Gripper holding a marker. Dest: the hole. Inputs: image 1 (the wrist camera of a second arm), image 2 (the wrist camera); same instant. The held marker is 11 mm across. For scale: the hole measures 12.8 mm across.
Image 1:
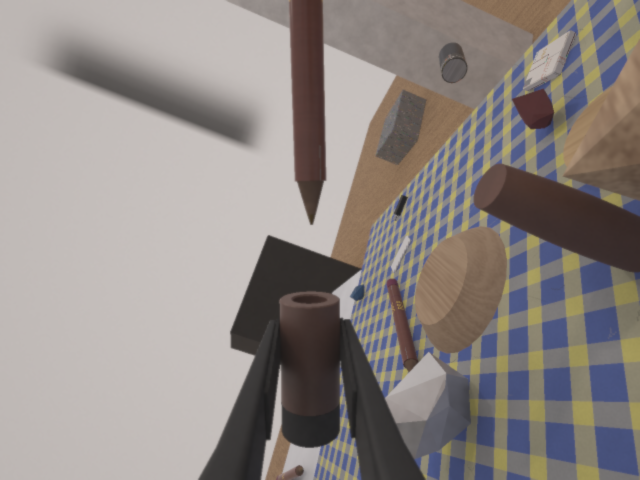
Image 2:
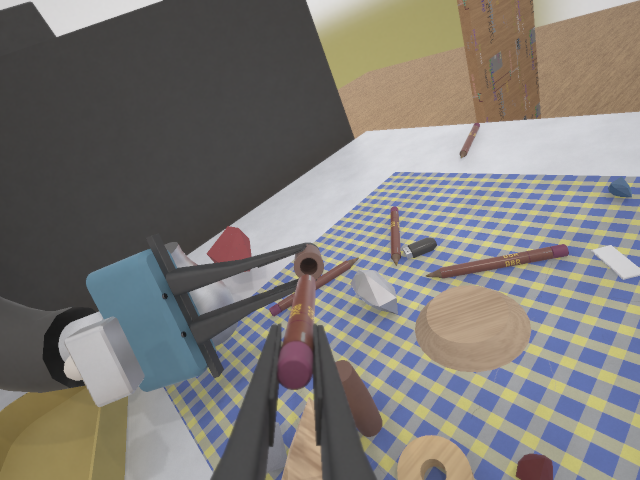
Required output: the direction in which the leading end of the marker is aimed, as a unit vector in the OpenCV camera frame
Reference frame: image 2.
[0.00, -0.13, 0.99]

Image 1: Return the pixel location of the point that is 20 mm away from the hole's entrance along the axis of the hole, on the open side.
[309, 243]

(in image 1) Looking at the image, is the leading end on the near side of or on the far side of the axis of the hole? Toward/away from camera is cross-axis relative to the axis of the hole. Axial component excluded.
near side

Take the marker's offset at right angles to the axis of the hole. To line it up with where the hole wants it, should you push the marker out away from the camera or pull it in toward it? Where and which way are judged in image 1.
Push out

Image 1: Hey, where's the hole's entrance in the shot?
[310, 298]

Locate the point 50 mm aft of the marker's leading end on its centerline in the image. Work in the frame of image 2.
[304, 301]

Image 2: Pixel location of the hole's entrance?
[308, 266]

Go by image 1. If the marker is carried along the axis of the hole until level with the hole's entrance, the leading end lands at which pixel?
[312, 299]

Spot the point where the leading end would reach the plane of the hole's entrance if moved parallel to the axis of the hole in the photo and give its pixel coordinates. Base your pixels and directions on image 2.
[306, 268]

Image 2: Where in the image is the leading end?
[307, 277]

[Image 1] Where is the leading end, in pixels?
[311, 224]

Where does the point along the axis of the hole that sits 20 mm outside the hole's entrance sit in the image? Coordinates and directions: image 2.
[309, 273]

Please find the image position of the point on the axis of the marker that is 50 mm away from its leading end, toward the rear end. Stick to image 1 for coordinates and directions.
[307, 74]

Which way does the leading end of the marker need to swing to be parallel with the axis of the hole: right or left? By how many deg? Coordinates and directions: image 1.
left, 1°

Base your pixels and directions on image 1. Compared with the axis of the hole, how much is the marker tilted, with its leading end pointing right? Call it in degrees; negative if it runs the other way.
1

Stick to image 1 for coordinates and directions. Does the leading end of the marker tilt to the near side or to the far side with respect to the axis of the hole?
far side

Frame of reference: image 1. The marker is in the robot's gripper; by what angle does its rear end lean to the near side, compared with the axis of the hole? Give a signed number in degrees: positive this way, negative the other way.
3

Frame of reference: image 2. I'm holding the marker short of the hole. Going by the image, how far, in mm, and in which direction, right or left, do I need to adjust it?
1 mm, right

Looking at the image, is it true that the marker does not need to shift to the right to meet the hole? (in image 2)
No
